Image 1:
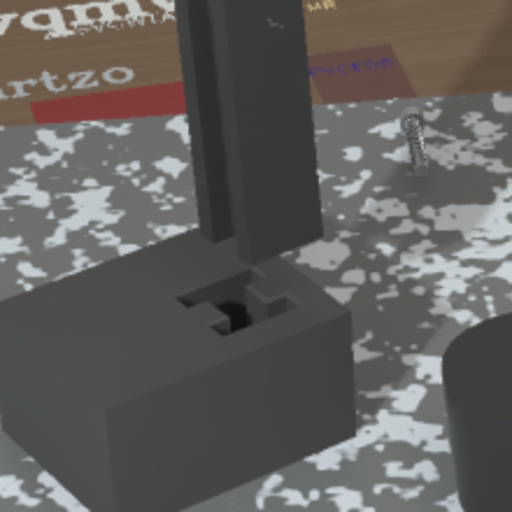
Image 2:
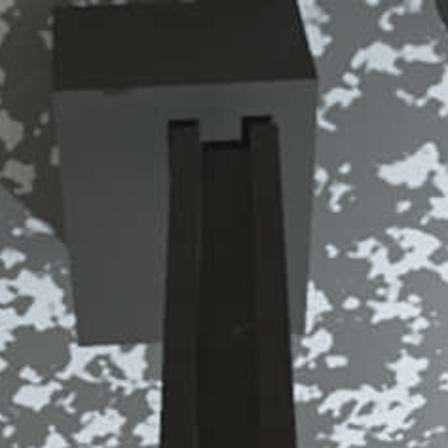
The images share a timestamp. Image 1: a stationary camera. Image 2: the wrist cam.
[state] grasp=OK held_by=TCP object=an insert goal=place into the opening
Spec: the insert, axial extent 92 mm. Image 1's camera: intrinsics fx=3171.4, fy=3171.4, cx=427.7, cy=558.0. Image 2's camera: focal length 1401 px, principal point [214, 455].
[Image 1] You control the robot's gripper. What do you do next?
Tilt the insert's rear end 2° right and 4° closer to the camera, pivoting on its tip. Roll it 3° clockwise, as seen from its rear end. Move the insert 4.6 mm left and 2.4 mm closer to the camera. Then slide it straight in.
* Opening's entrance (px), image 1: [237, 299]
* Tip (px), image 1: [262, 236]
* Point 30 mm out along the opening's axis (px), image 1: [226, 134]
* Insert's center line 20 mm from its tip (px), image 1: [250, 121]
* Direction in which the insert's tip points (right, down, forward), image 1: [0.06, 0.83, 0.55]
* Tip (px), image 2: [227, 171]
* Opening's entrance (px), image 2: [219, 163]
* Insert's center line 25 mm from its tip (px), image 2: [228, 284]
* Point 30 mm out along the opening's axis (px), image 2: [239, 293]
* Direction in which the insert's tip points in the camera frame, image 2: [0.00, -0.70, 0.72]
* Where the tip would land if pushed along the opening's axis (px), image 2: [221, 131]
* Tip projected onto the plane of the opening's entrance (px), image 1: [265, 290]
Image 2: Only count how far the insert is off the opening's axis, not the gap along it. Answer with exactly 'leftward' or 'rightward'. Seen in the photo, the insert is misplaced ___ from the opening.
rightward
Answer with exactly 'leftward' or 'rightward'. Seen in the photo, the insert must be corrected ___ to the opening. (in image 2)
leftward
